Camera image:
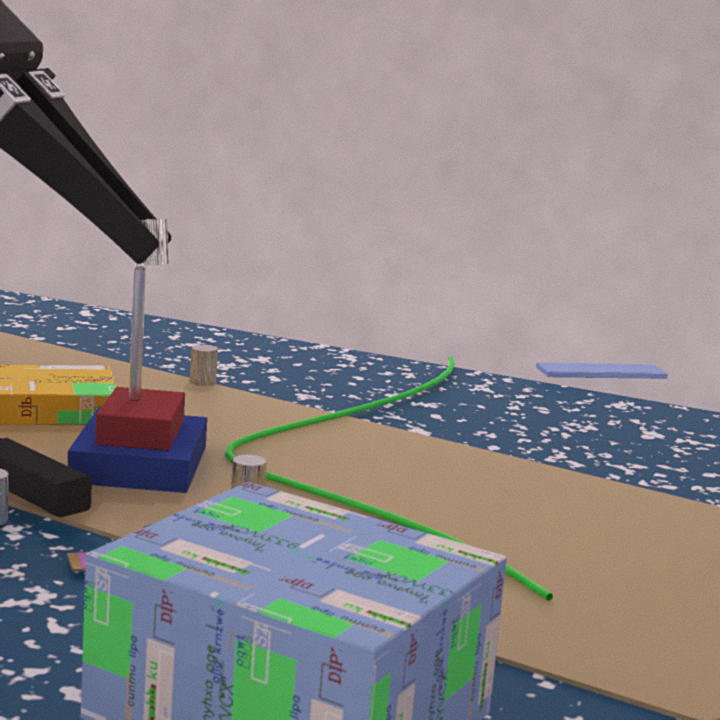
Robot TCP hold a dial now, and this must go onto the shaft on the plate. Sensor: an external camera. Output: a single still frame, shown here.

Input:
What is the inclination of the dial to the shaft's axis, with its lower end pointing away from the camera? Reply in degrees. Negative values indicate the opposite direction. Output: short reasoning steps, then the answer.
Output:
If it were straight, the dial would be seen about 79° from end-on
It's seen about 88° from end-on
Its back end leans 88 - 79 = 9° farther from the camera, so its lower end points closer to the camera
=> -9
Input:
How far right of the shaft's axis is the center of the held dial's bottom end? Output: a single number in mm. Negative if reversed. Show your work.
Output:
Lower end at (152, 264), shaft at (140, 266)
Gap along the axis ≈ 1.7 mm
Pushed straight on, it lands at (152, 268)
Its miss has a component of 12.2 px right
Scale that way ≈ 2.1 px/mm
Offset = 12.2 / 2.1 = 5.8 mm
=> 5.8
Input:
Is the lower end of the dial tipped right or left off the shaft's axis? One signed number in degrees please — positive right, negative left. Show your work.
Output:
Lower end at (152, 264)
20 mm back along its center line: (150, 222)
If it were straight, that would be at (154, 223)
The difference has a component of 3.8 px left
At about 2.11 px/mm, that's 3.8 / 2.11 = 1.8 mm
Its back end leans asin(1.8 / 20) = 5° that way, so its lower end points right
=> 5
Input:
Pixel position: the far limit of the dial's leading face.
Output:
(152, 264)
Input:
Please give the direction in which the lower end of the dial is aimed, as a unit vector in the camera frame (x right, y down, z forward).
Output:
[0.03, 0.99, 0.10]
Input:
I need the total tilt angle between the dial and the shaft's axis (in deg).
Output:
11
